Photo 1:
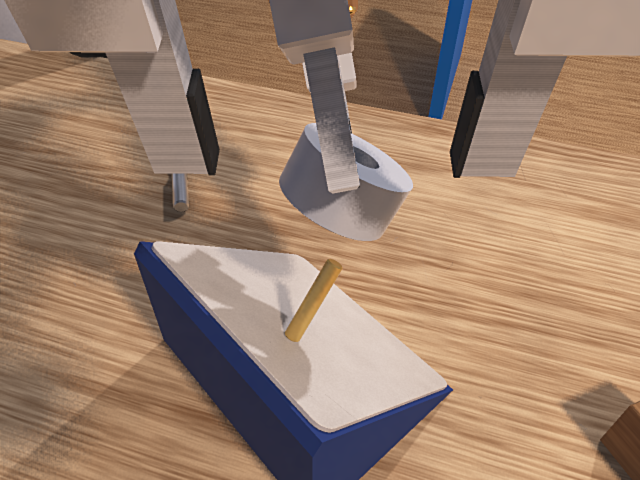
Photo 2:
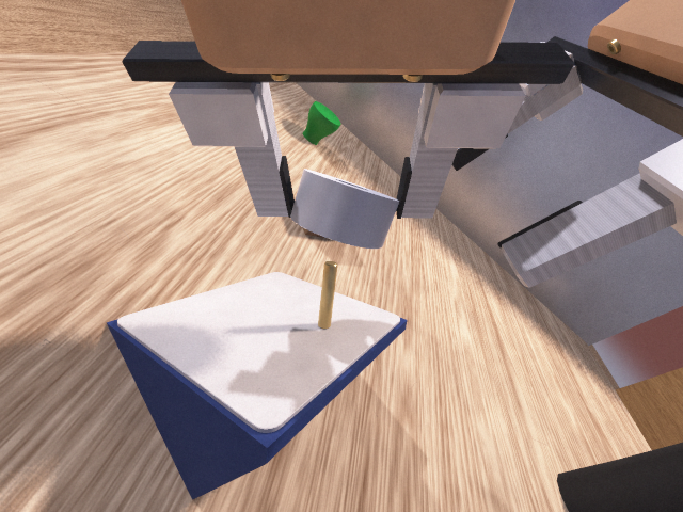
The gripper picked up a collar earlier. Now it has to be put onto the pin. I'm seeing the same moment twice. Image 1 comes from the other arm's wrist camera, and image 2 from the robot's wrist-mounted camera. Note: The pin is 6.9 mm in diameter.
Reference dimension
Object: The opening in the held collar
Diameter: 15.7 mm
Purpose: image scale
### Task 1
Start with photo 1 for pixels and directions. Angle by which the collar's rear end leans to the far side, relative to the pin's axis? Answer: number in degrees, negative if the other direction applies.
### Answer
-11.4

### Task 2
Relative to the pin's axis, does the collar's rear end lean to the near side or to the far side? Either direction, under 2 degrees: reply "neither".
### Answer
near side
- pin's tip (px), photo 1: (335, 262)
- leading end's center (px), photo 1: (332, 204)
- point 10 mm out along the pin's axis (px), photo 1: (348, 240)
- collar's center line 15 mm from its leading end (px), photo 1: (351, 170)
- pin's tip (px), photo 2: (331, 262)
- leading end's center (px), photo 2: (337, 230)
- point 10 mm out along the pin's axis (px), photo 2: (333, 243)
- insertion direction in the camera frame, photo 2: [-0.11, 0.96, 0.27]
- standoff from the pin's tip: 19.1 mm
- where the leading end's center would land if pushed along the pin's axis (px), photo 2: (332, 270)
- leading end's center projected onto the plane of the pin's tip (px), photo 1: (307, 247)

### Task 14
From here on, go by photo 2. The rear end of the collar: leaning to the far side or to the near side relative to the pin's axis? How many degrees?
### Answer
0.2 degrees to the far side

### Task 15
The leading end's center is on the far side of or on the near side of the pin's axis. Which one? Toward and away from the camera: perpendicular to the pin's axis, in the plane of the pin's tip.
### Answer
near side
